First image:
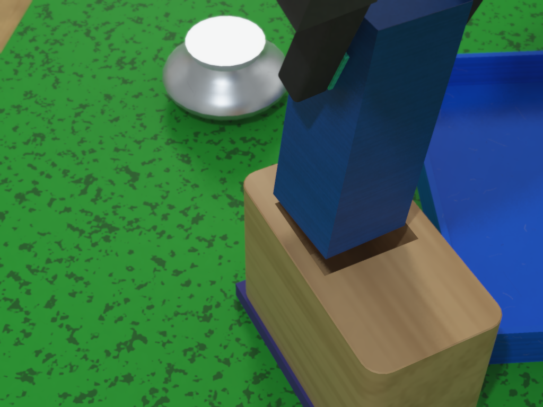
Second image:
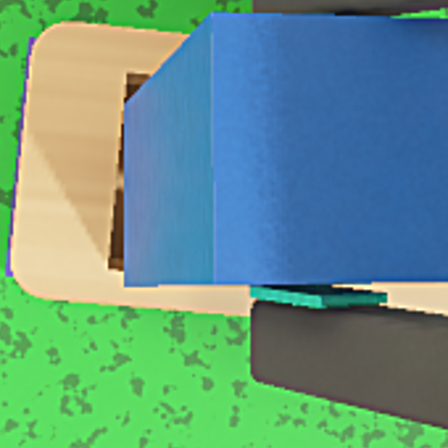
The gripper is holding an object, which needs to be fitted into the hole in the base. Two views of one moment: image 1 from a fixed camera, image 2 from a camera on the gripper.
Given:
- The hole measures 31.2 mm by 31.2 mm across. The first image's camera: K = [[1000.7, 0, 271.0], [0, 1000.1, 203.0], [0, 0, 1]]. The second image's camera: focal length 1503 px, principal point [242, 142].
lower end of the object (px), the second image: [213, 195]
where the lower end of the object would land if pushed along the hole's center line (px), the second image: [209, 194]
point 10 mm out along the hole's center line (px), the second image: [223, 181]
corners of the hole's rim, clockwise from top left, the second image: [126, 72], [321, 92], [302, 286], [107, 269]
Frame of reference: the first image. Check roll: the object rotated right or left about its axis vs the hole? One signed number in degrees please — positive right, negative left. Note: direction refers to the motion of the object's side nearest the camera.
5
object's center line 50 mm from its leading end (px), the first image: [368, 78]
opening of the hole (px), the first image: [345, 220]
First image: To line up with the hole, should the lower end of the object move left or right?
right
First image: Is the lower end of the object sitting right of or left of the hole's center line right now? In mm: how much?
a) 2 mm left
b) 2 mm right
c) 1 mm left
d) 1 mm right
a
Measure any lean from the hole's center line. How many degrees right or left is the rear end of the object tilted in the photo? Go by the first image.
6° right.
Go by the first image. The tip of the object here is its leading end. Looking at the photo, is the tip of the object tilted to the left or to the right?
To the left.
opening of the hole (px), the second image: [215, 180]
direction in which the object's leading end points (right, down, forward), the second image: [-0.19, 0.10, 0.98]
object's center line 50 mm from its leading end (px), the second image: [283, 170]
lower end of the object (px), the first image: [338, 209]
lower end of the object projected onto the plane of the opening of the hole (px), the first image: [337, 222]
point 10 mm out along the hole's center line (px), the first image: [347, 197]
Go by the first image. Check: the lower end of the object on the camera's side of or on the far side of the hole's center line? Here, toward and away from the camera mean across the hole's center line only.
camera's side
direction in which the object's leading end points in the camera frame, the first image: [-0.11, 0.68, 0.73]
